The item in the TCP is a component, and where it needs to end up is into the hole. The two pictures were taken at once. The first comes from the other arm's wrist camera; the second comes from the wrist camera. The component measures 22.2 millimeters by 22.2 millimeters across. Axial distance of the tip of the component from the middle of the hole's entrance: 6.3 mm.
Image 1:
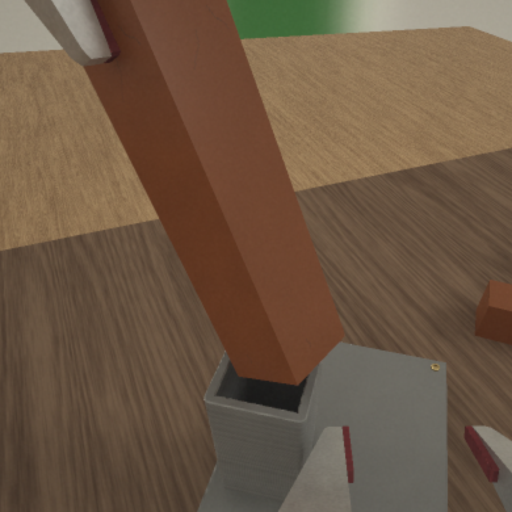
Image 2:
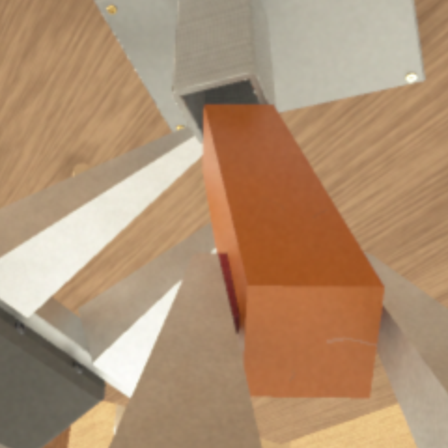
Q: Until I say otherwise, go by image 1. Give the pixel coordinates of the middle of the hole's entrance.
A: (267, 370)

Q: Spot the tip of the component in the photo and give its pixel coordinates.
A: (291, 356)

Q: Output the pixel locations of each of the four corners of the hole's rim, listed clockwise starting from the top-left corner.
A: (242, 334), (314, 349), (297, 411), (215, 394)

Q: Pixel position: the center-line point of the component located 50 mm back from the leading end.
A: (214, 173)

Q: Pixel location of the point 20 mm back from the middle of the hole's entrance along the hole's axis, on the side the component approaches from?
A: (266, 320)

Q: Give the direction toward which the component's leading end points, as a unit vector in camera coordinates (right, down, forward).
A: [0.33, 0.85, 0.42]

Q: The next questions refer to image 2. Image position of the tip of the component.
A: (237, 137)

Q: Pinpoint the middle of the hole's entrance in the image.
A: (225, 111)

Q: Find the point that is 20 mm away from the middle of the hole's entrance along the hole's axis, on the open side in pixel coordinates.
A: (226, 159)

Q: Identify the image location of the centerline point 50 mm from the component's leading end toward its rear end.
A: (261, 205)

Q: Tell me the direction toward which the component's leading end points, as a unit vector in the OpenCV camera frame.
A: [0.01, -0.30, 0.95]

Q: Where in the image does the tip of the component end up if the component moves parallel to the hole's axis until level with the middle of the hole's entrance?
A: (236, 122)

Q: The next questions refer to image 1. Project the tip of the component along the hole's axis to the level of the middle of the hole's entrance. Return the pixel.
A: (291, 370)

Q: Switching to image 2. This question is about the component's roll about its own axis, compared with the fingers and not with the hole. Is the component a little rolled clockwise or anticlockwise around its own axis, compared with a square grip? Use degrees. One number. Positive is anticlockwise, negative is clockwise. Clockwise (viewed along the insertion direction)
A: -1

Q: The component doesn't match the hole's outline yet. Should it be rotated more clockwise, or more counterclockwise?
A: It should be rotated more counterclockwise.

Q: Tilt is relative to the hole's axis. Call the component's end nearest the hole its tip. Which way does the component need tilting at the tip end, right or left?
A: Right

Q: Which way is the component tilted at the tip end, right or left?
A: Left

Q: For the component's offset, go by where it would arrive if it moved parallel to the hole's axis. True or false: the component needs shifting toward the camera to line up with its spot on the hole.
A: True

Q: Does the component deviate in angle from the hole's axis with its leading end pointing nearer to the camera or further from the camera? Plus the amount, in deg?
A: further, 30 degrees

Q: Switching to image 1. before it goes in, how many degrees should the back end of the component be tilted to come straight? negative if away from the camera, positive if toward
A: +22°

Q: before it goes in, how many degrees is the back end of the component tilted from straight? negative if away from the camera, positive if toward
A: -22°
